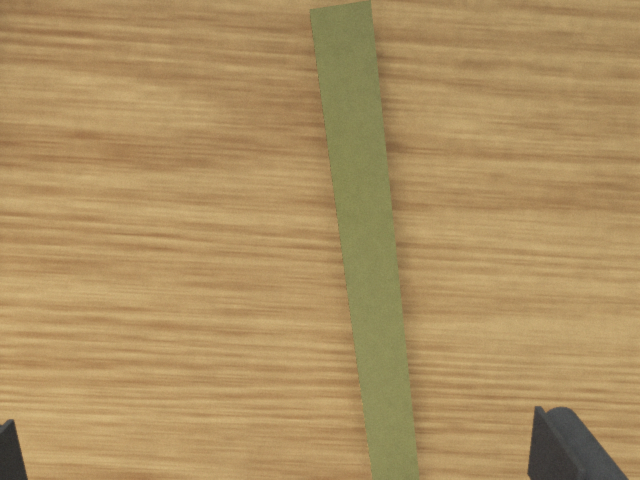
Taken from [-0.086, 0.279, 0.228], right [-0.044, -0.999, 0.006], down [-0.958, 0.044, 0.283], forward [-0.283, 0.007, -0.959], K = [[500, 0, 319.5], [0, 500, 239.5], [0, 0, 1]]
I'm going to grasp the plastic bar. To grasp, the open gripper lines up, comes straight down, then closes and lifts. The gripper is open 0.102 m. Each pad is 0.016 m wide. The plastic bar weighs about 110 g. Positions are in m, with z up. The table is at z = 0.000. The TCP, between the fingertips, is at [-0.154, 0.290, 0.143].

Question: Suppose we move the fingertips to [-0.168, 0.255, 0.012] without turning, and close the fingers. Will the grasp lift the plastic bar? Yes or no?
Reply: Yes

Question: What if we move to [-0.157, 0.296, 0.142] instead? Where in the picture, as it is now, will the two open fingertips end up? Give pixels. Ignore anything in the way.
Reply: [4, 462] and [497, 450]

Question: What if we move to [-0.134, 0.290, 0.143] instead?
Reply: [0, 364] and [538, 351]

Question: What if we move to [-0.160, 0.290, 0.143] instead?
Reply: [30, 475] and [526, 462]
